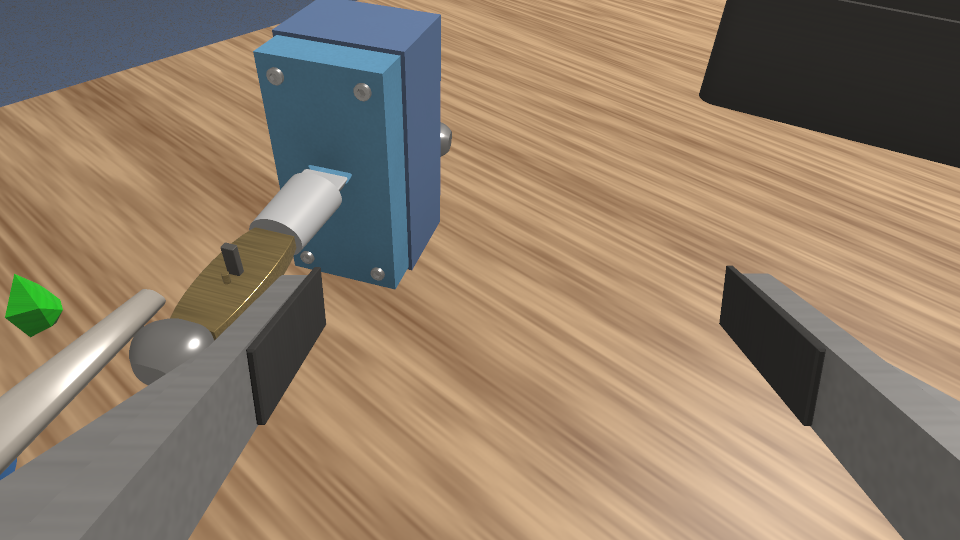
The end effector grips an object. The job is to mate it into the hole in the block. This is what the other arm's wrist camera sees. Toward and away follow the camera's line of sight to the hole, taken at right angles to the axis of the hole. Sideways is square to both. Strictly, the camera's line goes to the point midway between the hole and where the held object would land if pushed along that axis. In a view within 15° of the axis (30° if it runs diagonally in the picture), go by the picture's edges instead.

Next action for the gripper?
It's lined up and straight, so push it straight in.
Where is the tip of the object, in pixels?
(327, 178)
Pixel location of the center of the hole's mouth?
(330, 174)
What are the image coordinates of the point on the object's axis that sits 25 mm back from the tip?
(281, 230)
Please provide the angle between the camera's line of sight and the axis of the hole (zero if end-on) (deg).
43
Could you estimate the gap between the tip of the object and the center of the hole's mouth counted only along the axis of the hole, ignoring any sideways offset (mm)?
2.0
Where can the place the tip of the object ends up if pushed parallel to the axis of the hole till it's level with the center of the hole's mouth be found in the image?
(330, 174)
